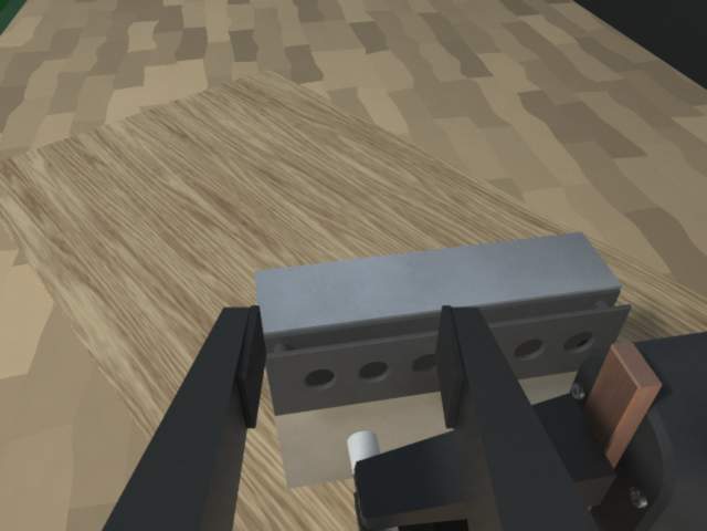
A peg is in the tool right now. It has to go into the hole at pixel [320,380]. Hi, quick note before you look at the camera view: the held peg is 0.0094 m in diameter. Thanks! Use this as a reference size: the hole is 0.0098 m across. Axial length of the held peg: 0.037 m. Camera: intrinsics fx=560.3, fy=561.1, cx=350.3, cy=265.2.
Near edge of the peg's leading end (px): (361, 431)
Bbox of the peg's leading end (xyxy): [347, 431, 376, 448]
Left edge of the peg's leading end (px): (347, 442)
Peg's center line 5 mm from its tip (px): (365, 454)
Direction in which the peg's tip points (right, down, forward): [-0.16, -0.65, 0.74]
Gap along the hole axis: 0.0192 m
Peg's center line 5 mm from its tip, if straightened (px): (365, 454)
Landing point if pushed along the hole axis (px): (352, 388)
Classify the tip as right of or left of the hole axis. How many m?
Right, 0.0098 m
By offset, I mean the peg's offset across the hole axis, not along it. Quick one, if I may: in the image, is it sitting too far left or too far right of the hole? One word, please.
right
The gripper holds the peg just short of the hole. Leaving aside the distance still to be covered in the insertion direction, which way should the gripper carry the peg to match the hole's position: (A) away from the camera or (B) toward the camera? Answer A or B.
B
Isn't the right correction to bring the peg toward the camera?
Yes
